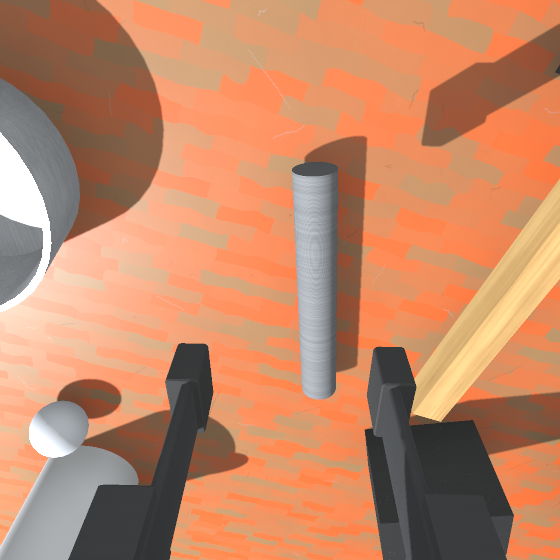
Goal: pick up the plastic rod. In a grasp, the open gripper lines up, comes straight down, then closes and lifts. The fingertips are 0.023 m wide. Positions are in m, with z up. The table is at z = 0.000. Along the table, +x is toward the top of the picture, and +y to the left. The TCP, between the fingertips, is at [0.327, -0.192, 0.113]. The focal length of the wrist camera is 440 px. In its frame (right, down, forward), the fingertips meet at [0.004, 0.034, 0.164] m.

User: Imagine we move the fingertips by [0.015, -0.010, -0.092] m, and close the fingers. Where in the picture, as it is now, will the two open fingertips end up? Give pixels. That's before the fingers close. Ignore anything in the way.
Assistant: [255, 228] and [367, 229]

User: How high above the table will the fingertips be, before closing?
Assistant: 0.022 m

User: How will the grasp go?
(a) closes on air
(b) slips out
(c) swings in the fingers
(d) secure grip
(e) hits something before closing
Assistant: b

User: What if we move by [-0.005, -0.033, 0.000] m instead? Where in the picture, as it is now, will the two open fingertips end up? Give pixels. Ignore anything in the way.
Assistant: [299, 380] and [457, 383]

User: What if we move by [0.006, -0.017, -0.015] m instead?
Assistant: [258, 333] and [408, 335]

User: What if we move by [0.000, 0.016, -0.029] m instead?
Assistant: [185, 321] and [322, 323]

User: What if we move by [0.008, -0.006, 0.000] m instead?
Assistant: [225, 353] and [388, 356]

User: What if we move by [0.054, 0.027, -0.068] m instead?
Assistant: [164, 170] and [298, 171]

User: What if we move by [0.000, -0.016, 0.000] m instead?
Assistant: [255, 370] and [414, 373]
